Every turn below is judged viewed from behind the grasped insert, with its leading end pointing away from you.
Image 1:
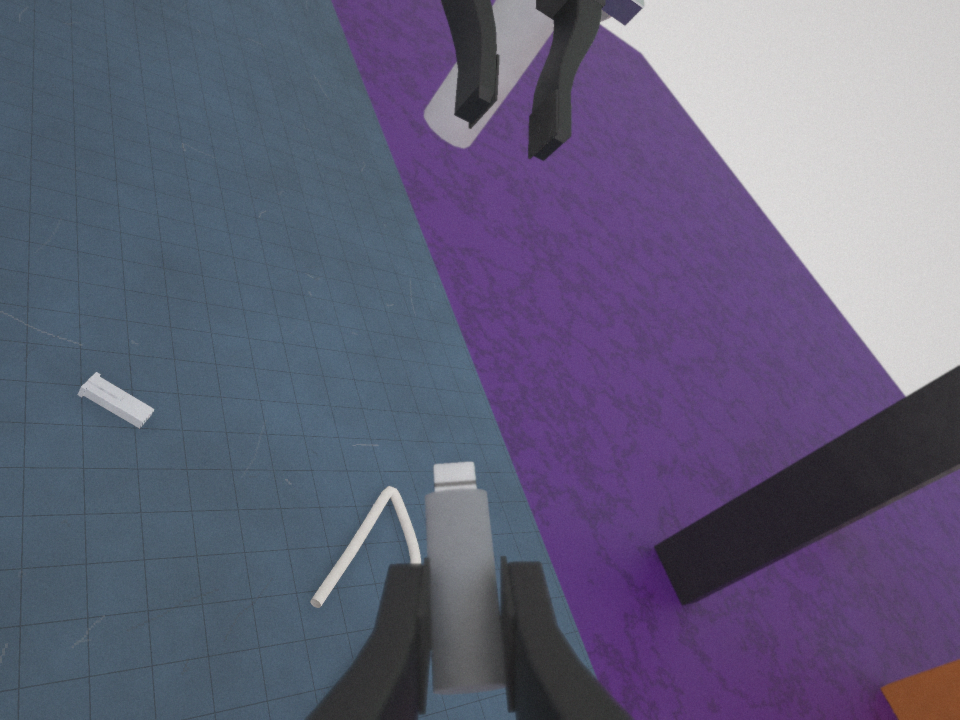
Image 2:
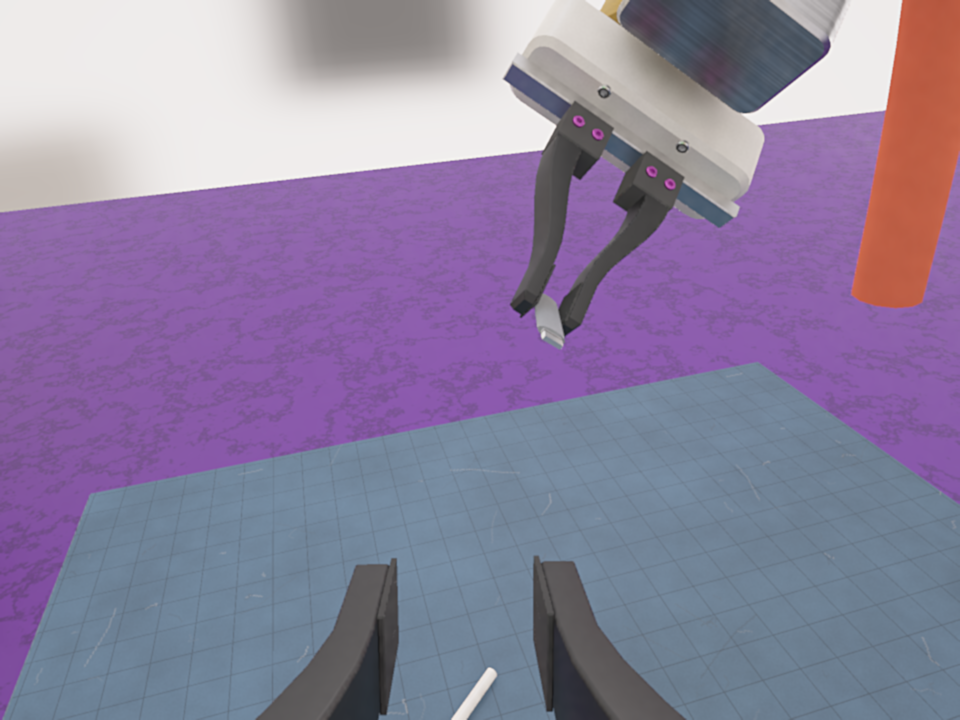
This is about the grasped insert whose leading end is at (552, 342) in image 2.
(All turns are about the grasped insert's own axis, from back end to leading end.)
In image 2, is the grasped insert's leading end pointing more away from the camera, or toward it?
toward

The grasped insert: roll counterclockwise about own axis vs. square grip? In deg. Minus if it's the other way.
0
